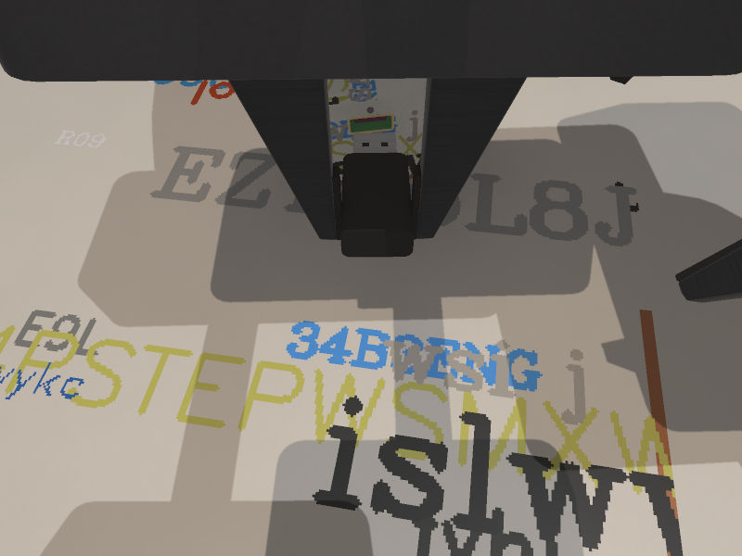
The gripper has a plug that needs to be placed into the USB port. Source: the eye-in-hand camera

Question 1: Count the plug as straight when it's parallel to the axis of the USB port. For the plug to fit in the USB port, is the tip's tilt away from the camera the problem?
Yes

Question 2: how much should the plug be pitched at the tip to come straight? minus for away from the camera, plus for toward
+6°

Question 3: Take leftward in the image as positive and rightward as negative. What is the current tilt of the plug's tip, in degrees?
-5°

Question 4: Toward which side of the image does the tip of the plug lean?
Right

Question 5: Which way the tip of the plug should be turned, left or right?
It should be turned to the left.
